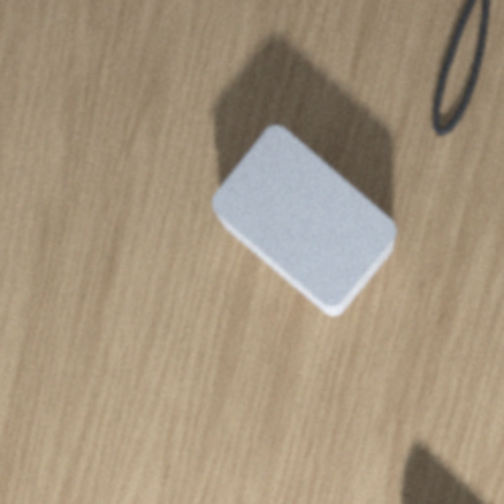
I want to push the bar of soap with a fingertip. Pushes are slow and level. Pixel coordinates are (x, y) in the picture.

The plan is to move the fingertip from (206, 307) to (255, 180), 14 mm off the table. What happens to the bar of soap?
It slides, and turns clockwise by about 40° (seen from above).
